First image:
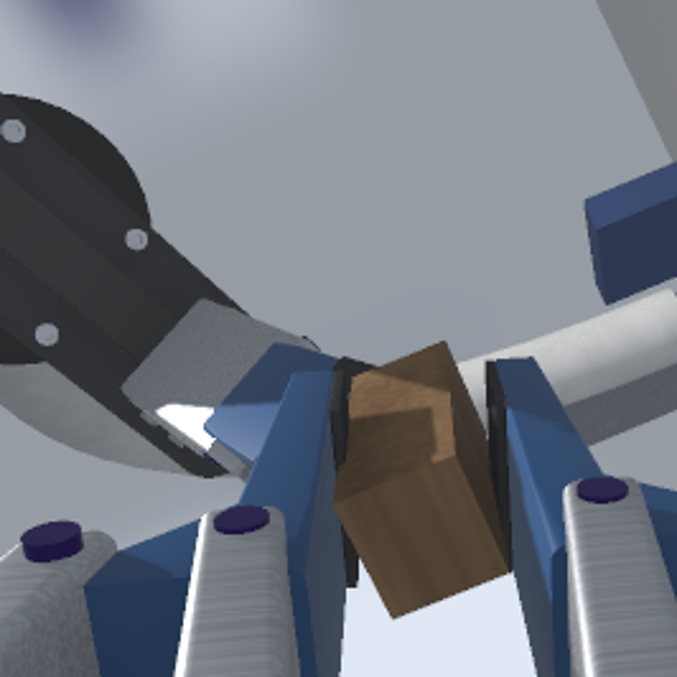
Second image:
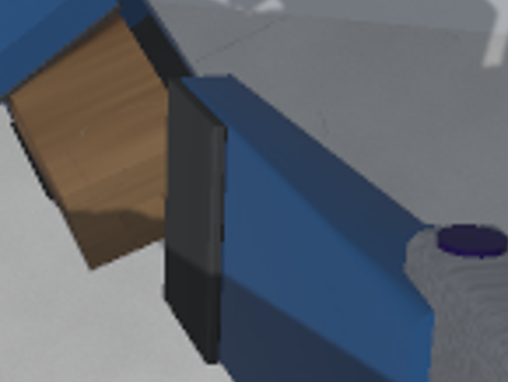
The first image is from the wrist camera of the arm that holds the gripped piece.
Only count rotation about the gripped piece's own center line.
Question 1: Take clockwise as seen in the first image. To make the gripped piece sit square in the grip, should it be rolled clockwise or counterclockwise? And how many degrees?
20° clockwise

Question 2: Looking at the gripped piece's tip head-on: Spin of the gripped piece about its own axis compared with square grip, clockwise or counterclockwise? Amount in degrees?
20° clockwise

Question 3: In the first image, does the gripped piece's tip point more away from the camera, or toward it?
away

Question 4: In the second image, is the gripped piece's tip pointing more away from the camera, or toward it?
toward
